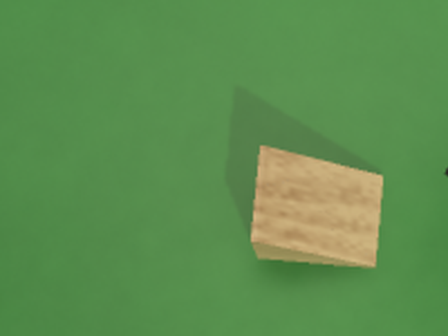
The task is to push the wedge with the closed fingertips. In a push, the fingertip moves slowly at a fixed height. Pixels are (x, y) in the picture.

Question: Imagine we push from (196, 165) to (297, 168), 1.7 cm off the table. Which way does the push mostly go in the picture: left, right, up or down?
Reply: right

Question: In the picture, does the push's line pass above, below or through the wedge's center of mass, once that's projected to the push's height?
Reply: Above it

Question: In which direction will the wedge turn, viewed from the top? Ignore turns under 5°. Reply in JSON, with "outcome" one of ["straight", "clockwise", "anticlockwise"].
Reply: {"outcome": "clockwise"}
